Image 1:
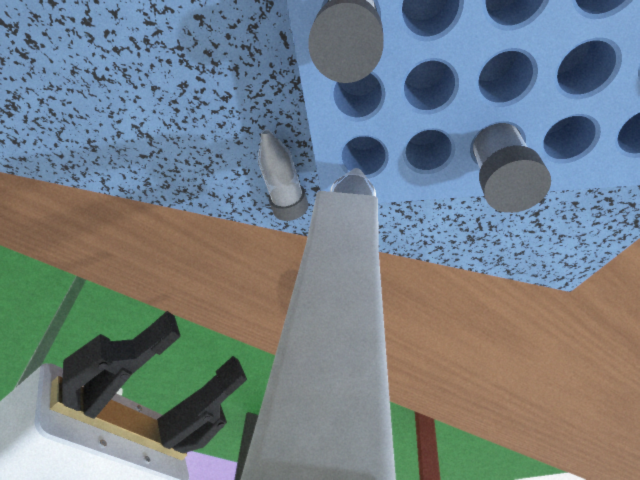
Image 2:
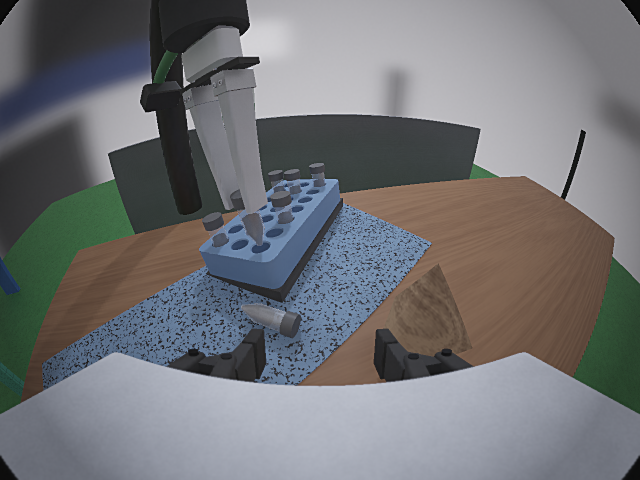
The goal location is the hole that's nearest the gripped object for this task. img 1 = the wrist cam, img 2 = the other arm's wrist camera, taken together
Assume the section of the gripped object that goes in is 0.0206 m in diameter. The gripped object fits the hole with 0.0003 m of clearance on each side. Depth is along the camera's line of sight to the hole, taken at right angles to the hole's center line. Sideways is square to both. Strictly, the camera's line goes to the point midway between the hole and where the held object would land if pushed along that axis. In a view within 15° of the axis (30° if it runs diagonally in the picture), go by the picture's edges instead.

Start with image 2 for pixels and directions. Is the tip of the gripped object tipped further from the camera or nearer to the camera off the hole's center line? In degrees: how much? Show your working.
If it were straight, the gripped object would be seen about 60° from end-on
It's seen about 57° from end-on
Its back end leans 60 - 57 = 3° nearer to the camera, so its tip points further from the camera
So: Further, 3 degrees
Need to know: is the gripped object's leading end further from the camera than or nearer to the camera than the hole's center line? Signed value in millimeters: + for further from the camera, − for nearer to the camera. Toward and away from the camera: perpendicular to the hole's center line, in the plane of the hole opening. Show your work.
Image 2: tip at (260, 244), hole at (260, 246)
Image 1: tip at (356, 172), hole at (363, 157)
Let g be the gap along the axis, d the offset away from image 2's camera, and s the offset to the right in image 2
s ≈ 1.0 mm
In image 2 it looks 1.9 mm out along the axis: 0.86 g + 0.51 d = 1.9
In image 1 it looks 7.1 mm out along the axis: 0.49 g - 0.66 d + 0.57 s = 7.1
Solving: g = 5.6 mm, d = -5.7 mm
So: -5.7
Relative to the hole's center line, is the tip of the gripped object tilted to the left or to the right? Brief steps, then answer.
Tip at (260, 244)
30 mm back along its center line: (251, 220)
If it were straight, that would be at (252, 220)
The difference has a component of 1.2 px to the left
At about 0.99 px/mm, that's 1.2 / 0.99 = 1.2 mm
Its back end leans asin(1.2 / 30) = 2° that way, so its tip points to the right
So: Right
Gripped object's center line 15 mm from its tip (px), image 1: (353, 190)
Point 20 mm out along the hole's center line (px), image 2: (255, 231)
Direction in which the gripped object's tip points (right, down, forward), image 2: [0.15, 0.80, 0.58]
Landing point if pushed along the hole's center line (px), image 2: (261, 249)
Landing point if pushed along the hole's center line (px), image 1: (356, 166)
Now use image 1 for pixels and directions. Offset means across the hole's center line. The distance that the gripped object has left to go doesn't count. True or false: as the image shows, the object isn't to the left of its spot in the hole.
False
